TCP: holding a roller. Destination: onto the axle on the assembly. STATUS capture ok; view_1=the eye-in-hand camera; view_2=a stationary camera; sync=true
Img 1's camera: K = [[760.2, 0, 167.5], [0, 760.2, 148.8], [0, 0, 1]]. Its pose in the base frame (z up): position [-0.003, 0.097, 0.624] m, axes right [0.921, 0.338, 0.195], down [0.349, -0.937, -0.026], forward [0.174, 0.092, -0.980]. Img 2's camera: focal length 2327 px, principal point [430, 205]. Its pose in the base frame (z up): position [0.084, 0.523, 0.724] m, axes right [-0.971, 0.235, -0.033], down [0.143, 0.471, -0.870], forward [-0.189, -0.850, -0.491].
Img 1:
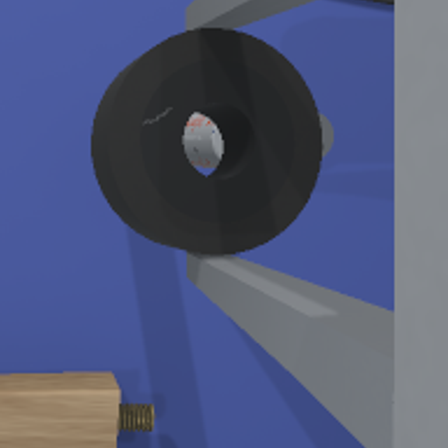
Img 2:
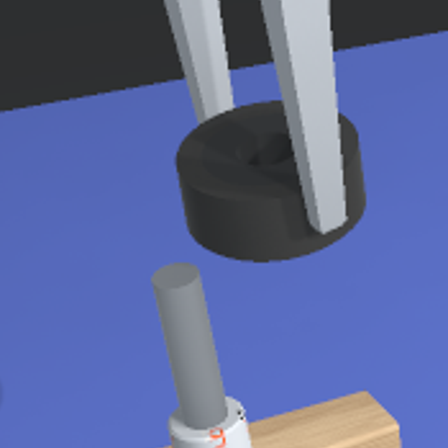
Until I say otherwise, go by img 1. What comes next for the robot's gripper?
Swing the roller's back end 4° down in the image, pivoting on its leading end. Shift the roller 2 mm up in the image and 26 mm farther from the camera. Then slide it straight on.
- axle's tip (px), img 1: [311, 135]
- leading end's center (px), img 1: [190, 146]
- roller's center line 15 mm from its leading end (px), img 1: [219, 140]
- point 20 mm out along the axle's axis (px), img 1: [366, 134]
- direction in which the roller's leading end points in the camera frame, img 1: [-0.28, 0.06, 0.96]
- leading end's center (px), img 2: [276, 211]
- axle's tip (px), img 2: [175, 275]
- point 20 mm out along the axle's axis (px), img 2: [156, 189]
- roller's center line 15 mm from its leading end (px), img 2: [267, 149]
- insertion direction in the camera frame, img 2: [0.12, 0.85, 0.51]
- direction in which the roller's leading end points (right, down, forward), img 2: [0.09, 0.83, 0.55]
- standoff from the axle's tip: 3 mm
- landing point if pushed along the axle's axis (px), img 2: [278, 223]
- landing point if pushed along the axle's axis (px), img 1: [186, 146]
